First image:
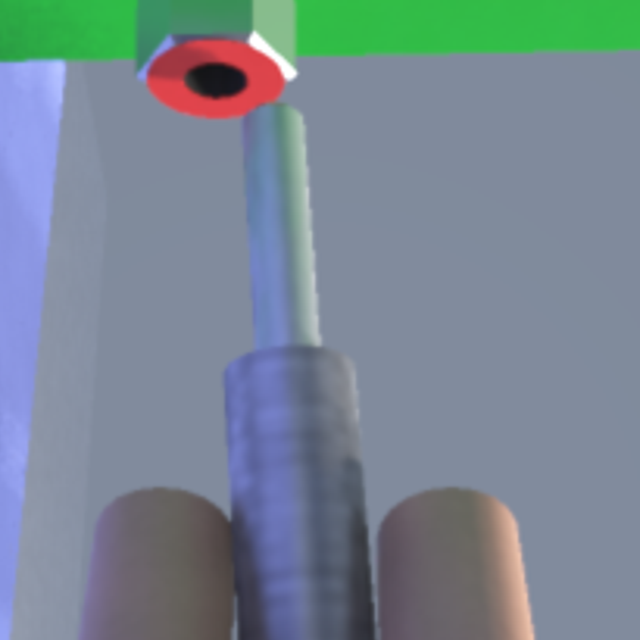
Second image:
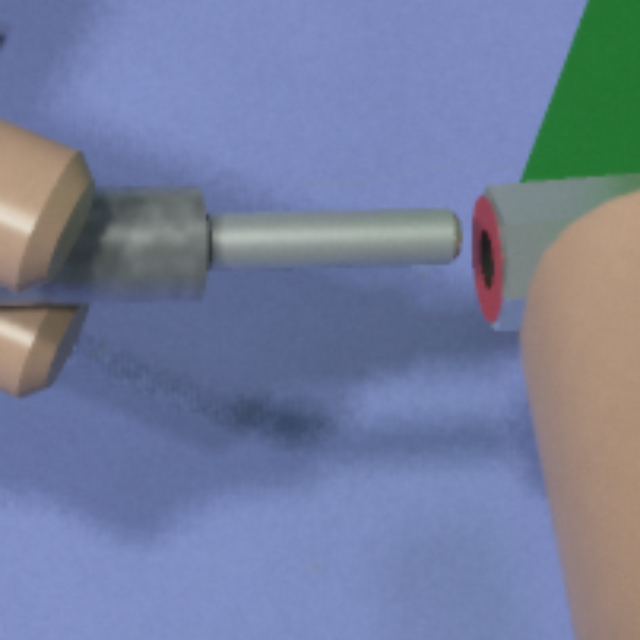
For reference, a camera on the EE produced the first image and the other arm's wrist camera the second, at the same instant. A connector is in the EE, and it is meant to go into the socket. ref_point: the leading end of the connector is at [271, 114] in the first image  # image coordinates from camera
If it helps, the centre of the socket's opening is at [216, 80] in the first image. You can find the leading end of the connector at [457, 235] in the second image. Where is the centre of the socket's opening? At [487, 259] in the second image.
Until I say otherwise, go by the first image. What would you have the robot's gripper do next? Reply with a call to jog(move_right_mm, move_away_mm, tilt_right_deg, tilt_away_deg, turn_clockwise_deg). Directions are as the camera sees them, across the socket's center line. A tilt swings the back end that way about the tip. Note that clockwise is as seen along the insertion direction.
jog(-3.6, 0.4, -2, 2, 0)
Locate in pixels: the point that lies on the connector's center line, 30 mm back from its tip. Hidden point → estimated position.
[301, 561]
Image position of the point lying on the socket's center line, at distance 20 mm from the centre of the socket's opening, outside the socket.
[218, 369]
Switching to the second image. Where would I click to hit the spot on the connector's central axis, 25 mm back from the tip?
[97, 244]
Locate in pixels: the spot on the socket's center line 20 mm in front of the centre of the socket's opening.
[205, 281]
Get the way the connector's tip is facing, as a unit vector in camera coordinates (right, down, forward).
[1.00, -0.03, 0.06]
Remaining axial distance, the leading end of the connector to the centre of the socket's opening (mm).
3 mm
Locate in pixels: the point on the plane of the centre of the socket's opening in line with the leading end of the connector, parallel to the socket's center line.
[495, 232]
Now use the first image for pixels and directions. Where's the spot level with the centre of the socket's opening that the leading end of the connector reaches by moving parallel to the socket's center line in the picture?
[271, 77]
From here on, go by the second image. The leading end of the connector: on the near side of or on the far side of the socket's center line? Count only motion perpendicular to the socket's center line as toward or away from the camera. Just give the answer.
near side
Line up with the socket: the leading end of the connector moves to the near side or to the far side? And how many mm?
far side, 3 mm
